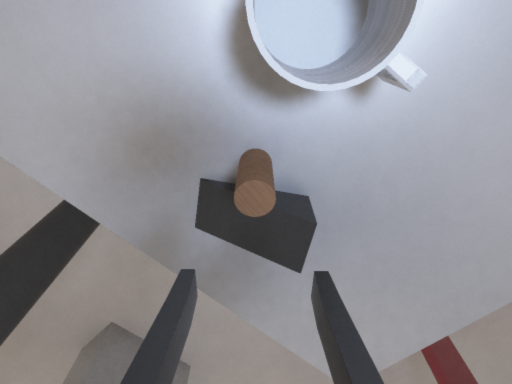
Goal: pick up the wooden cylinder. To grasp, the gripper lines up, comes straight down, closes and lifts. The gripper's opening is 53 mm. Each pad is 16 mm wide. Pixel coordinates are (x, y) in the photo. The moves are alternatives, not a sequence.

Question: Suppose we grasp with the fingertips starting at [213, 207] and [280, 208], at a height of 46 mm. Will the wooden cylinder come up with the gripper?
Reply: No

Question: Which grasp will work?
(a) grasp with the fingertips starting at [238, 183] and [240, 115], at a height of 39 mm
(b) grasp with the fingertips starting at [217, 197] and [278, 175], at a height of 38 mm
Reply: (b)

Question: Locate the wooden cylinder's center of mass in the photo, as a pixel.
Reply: [255, 179]

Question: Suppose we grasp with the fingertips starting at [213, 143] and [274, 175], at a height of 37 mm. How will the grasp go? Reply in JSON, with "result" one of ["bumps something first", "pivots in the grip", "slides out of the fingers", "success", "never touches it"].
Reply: {"result": "bumps something first"}

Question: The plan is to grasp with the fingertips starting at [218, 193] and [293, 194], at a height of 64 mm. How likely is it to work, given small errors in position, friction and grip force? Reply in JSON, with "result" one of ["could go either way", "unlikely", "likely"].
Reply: {"result": "could go either way"}
